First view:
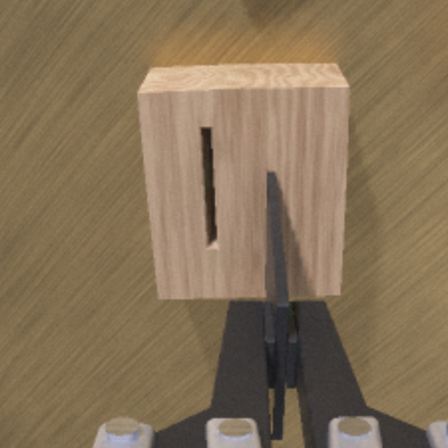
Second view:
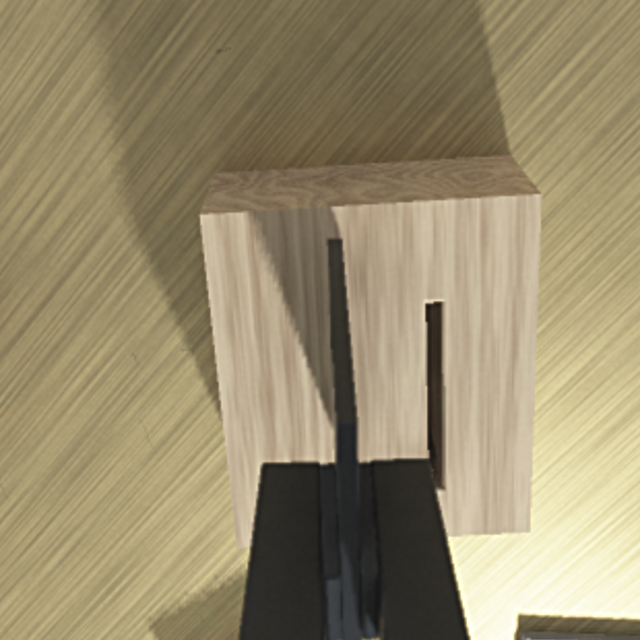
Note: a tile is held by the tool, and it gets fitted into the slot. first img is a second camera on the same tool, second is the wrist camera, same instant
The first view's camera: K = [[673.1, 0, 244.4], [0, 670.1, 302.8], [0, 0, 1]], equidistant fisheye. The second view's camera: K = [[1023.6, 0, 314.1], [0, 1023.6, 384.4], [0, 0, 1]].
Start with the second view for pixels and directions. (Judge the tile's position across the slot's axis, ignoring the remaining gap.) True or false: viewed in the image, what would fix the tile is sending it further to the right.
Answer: True

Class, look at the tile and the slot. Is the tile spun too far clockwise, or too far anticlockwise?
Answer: clockwise

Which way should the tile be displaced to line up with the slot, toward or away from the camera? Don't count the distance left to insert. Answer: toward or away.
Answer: away

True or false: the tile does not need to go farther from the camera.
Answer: False

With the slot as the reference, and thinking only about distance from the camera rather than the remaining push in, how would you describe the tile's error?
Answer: Closer to the camera than the target
